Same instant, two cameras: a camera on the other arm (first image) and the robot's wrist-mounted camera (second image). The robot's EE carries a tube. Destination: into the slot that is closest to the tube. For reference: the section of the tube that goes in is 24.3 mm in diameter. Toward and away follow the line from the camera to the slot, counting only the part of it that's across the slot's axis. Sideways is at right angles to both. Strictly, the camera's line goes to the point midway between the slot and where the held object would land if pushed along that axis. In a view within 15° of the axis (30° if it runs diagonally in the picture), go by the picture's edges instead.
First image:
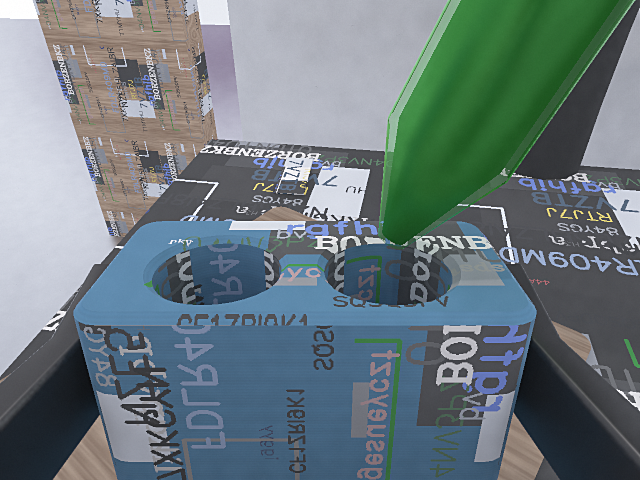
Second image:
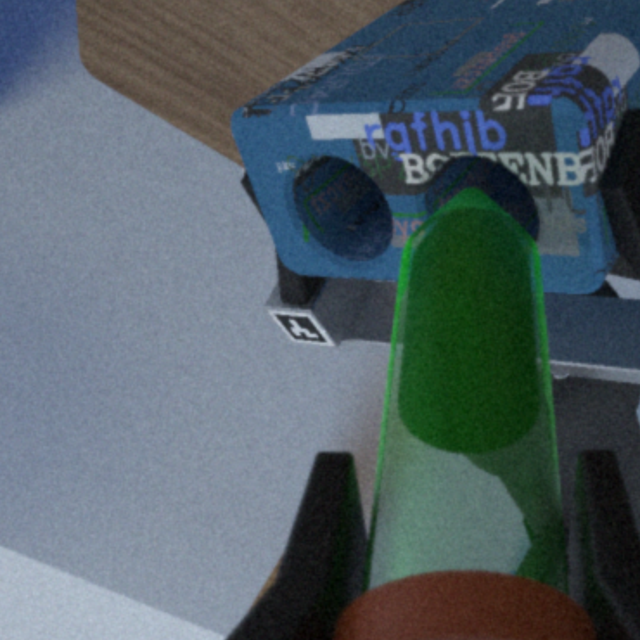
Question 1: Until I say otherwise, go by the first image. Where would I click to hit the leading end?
x=391, y=239
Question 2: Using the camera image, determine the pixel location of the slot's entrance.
x=387, y=265
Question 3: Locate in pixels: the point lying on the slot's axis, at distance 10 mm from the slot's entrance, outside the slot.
x=391, y=218
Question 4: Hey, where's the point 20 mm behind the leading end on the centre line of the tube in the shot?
x=442, y=155
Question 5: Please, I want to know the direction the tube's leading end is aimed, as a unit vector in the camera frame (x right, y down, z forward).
[-0.39, 0.77, 0.50]
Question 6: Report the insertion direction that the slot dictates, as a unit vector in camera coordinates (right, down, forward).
[0.00, 0.90, 0.44]
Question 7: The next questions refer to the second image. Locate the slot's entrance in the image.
x=478, y=217
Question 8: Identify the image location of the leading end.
x=471, y=201
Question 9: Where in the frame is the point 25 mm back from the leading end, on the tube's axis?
x=470, y=279
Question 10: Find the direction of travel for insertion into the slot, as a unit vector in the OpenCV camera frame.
[0.40, -0.62, 0.67]
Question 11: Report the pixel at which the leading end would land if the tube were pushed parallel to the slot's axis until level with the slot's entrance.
x=478, y=194
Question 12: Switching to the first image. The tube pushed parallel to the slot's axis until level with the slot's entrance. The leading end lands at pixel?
x=390, y=253
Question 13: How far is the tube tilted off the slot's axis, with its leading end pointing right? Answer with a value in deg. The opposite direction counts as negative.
-24
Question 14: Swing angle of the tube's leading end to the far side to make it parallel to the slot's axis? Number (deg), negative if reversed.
-3
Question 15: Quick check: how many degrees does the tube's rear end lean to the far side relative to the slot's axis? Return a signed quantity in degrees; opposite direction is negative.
-3
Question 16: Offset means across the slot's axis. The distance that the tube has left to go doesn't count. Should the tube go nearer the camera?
Yes
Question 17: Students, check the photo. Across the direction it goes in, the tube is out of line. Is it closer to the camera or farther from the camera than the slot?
Farther
